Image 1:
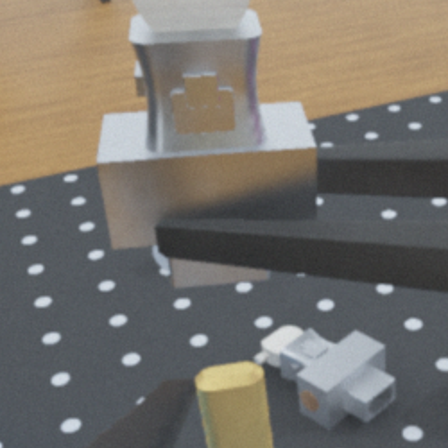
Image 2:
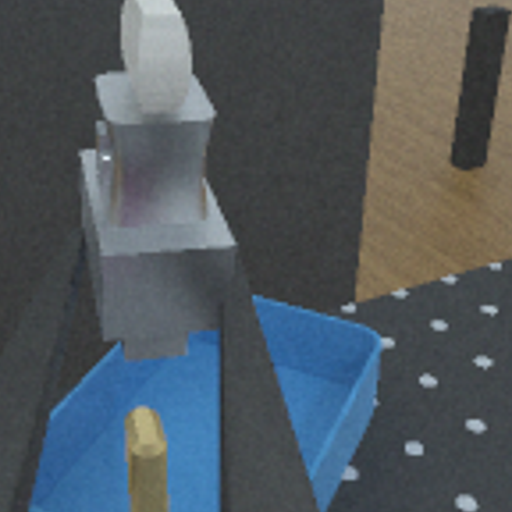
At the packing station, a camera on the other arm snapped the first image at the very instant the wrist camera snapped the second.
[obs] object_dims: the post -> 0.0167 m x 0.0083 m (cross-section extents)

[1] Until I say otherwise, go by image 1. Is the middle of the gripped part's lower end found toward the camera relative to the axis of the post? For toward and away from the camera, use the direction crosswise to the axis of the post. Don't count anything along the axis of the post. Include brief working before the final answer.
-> Image 1: leading end at (219, 269), post at (228, 370)
Image 2: leading end at (148, 327), post at (145, 425)
Let g be the gap along the axis, d the offset away from image 1's camera, and s the offset to the right in image 1
s ≈ 1.8 mm
In image 1 it looks 22.8 mm out along the axis: 0.76 g + 0.65 d = 22.8
In image 2 it looks 1.6 mm across the axis (right is positive): 0.99 d + 0.16 s = 1.6
Solving: g = 28.9 mm, d = 1.3 mm
Final answer: no
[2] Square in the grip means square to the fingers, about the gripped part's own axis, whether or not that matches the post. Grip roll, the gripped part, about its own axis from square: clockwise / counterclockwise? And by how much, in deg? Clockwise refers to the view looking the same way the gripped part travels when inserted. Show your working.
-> Across its leading end, its midline runs from (171, 273) to (267, 264)
Square in the fingers, that would run from (172, 267) to (267, 270)
So it's rolled about 13° counterclockwise
Final answer: counterclockwise, 13°
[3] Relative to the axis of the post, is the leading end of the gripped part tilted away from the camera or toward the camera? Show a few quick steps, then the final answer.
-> If it were straight, the gripped part would be seen about 56° from end-on
It's seen about 59° from end-on
Its rear end leans 59 - 56 = 3° away from the camera, so its leading end points toward the camera
Final answer: toward
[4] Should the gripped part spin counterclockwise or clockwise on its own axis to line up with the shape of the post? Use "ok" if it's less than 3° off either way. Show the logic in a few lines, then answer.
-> Across its leading end, its midline runs from (171, 273) to (267, 264)
Matched to the post, that would run from (171, 274) to (267, 264)
So it's rolled about 1° clockwise
Final answer: ok
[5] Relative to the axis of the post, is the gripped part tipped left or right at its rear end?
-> right
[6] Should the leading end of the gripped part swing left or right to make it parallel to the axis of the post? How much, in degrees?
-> right, 3°
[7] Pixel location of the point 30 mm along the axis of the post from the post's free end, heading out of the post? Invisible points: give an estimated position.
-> (211, 269)
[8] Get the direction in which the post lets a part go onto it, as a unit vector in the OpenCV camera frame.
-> [0.04, 0.79, 0.62]
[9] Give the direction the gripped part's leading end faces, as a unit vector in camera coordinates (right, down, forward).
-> [0.00, 0.81, 0.58]
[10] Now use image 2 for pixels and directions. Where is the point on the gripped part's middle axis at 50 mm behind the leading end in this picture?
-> (152, 114)
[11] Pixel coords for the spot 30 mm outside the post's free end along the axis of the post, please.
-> (140, 319)
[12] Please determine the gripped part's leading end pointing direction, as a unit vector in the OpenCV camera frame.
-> [-0.05, 0.87, 0.50]
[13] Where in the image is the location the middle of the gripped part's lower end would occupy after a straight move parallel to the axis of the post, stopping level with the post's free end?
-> (152, 429)
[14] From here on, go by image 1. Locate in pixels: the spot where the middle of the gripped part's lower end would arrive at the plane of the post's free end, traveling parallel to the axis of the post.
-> (235, 365)
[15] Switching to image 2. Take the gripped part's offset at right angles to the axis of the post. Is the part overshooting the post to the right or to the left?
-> right
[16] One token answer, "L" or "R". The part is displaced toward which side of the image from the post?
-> R
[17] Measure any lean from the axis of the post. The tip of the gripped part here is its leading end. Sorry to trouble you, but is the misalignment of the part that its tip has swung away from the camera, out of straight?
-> Yes
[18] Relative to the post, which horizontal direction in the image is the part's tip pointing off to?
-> Left
